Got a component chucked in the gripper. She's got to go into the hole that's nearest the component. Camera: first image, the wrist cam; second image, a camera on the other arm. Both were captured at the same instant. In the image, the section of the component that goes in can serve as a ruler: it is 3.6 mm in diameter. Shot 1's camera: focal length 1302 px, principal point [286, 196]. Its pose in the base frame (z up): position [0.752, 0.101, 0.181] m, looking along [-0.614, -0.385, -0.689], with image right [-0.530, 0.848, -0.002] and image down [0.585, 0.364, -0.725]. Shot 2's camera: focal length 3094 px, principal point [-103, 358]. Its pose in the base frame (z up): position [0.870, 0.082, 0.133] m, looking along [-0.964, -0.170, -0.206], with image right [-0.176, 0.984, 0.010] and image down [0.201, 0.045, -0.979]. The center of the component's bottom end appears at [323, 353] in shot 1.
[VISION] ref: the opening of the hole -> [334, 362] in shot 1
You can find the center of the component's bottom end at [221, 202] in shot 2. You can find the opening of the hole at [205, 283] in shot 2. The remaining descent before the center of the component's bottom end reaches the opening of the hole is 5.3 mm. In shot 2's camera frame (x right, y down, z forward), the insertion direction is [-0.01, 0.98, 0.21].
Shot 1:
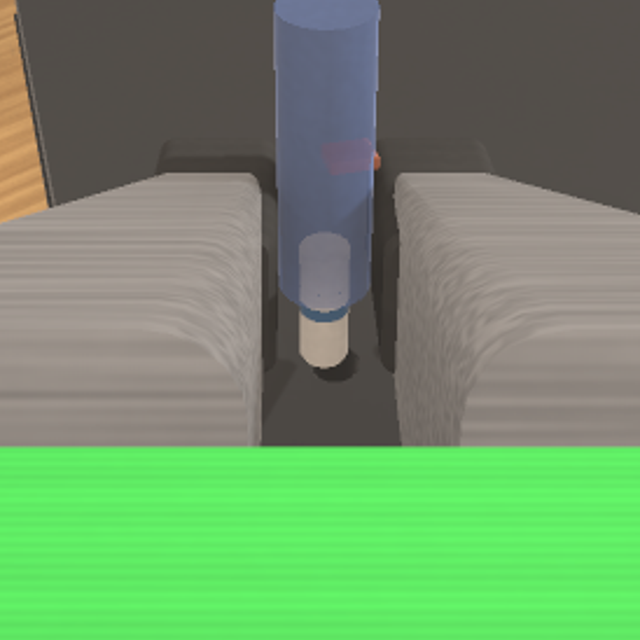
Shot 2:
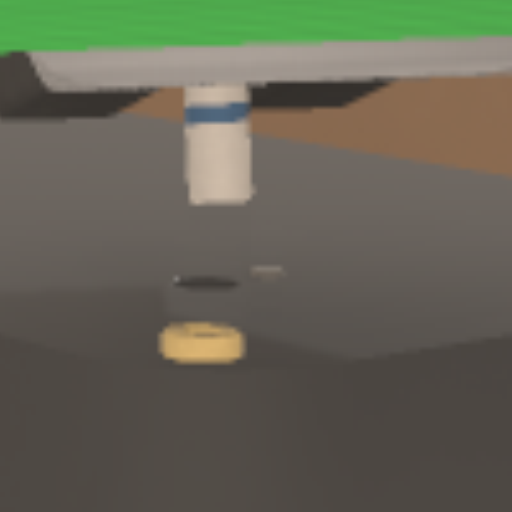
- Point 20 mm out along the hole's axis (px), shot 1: [341, 176]
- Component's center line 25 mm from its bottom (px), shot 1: [326, 55]
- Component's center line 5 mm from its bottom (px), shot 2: [216, 112]
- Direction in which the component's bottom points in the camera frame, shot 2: [0.06, 1.00, 0.06]
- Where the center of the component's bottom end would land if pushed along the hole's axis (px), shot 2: [218, 294]
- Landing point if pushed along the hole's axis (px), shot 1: [322, 397]

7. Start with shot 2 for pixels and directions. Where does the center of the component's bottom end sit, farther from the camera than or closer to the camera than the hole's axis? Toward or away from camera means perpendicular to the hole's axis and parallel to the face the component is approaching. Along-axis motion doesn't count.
Closer

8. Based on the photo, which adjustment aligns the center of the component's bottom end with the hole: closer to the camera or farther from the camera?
Farther

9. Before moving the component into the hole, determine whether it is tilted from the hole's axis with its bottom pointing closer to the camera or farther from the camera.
Closer

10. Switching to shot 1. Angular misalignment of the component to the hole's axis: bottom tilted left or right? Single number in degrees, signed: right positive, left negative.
1
